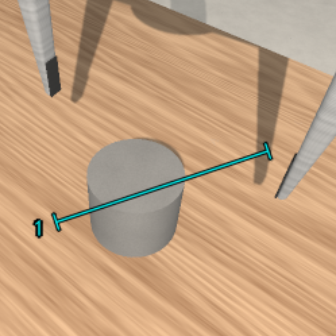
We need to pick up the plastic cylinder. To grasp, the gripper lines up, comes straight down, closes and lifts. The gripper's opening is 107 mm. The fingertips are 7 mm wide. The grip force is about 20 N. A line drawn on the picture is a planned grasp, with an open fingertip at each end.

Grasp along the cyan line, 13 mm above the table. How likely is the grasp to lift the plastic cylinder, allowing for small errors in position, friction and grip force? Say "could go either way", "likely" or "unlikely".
likely
